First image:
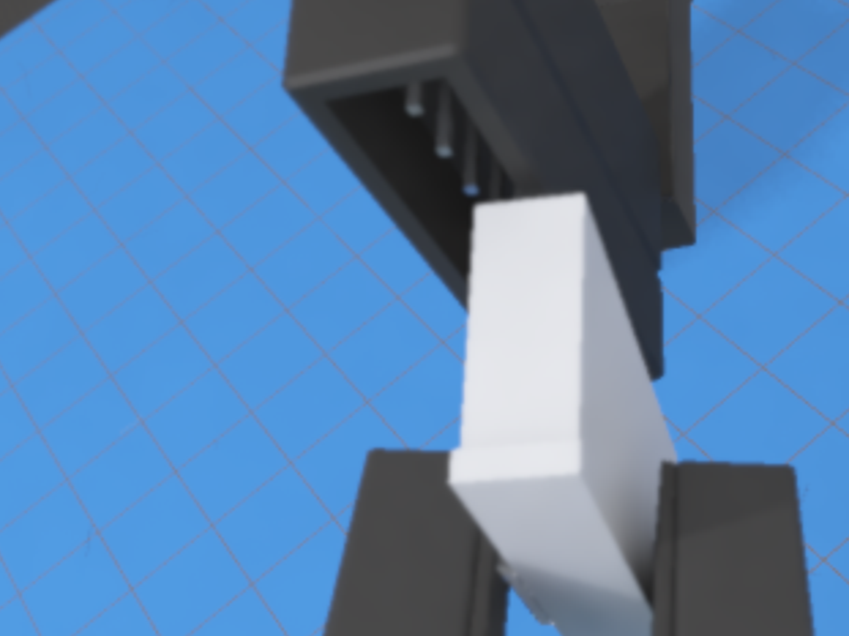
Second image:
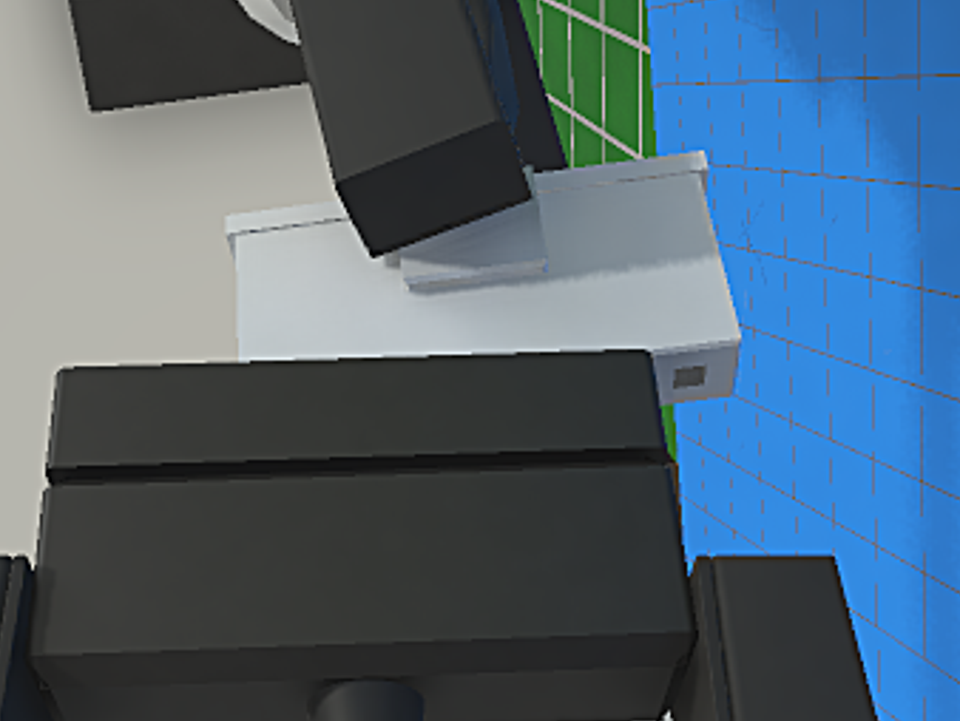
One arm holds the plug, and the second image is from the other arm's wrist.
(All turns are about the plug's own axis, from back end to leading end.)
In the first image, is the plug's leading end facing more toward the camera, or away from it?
Away
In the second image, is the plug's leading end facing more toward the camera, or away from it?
Toward
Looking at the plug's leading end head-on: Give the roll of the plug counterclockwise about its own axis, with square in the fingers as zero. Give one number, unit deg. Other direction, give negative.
-11.5
